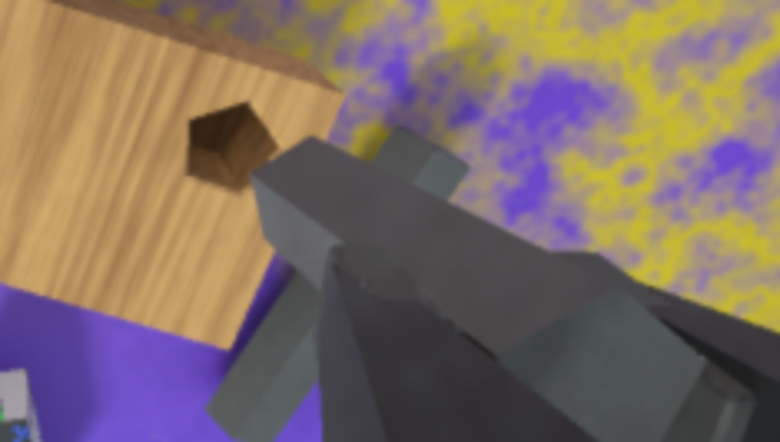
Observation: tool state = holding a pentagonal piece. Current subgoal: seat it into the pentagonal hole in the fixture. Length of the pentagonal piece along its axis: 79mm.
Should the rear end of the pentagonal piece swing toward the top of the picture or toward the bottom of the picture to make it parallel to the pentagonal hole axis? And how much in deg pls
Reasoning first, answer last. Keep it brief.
Tip at [303, 193]
50 mm back along its center line: [443, 287]
If it were straight, that would be at [412, 340]
The difference has a component of 51.9 px toward the top of the picture
At about 8.15 px/mm, that's 51.9 / 8.15 = 6.4 mm
Its rear end leans asin(6.4 / 50) = 7° that way, so its tip points toward the bottom of the picture
Answer: down, 7°
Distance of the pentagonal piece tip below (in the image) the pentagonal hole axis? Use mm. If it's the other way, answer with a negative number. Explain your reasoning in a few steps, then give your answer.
Tip at [303, 193], pentagonal hole at [229, 148]
Gap along the axis ≈ 39.7 mm
Pushed straight in, it lands at [253, 124]
Its miss has a component of 24.0 px toward the top of the picture
Scale that way ≈ 5.01 px/mm
Offset = 24.0 / 5.01 = 4.8 mm
Answer: -4.8
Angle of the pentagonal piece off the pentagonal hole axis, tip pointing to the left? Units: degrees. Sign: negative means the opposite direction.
3
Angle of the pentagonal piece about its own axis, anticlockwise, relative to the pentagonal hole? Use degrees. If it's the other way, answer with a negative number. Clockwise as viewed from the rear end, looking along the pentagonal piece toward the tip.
15
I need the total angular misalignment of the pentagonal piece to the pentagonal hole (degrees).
8°
